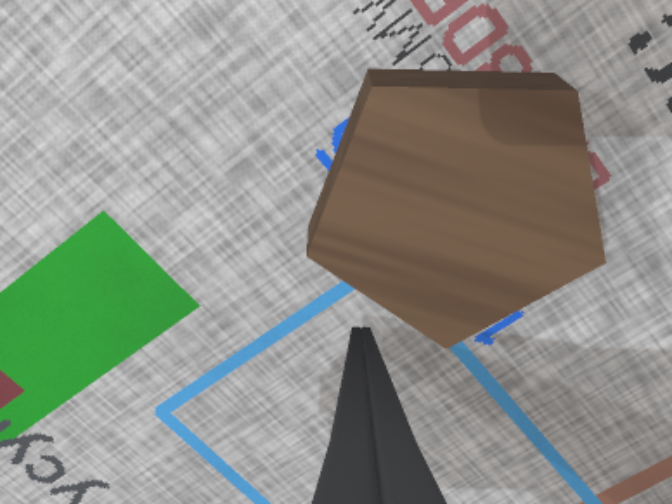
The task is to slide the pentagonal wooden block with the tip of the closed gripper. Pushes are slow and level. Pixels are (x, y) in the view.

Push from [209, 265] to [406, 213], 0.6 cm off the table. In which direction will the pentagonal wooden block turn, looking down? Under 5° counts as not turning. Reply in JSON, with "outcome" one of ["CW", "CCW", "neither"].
{"outcome": "neither"}
